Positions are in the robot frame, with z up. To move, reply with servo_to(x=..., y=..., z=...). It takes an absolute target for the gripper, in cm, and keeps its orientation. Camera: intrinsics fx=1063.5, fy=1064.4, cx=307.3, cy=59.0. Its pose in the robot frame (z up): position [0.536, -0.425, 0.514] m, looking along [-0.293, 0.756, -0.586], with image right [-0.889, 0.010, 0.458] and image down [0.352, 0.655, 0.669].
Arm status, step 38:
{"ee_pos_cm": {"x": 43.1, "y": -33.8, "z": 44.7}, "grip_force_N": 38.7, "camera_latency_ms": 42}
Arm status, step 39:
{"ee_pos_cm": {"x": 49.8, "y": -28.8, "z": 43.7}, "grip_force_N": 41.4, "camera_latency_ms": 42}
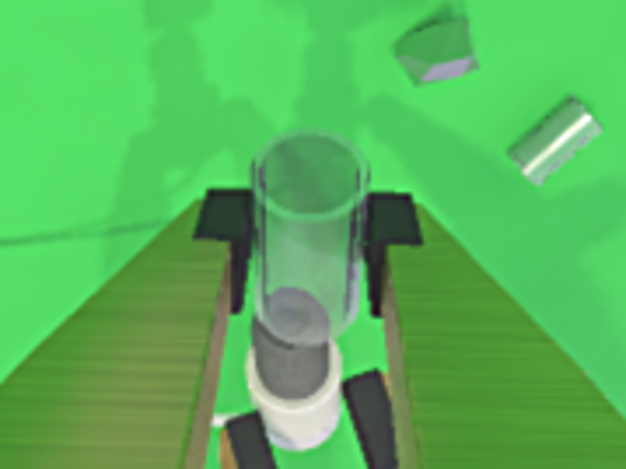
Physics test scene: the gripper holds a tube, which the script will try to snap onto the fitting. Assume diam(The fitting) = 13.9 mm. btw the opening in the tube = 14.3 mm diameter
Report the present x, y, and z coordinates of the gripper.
{"x": 49.8, "y": -28.8, "z": 43.7}

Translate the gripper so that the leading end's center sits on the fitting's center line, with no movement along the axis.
servo_to(x=50.1, y=-28.8, z=43.6)

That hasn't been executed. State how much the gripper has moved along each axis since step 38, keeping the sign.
{"x": 6.7, "y": 5.0, "z": -1.0}

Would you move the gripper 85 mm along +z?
servo_to(x=49.8, y=-28.8, z=52.2)
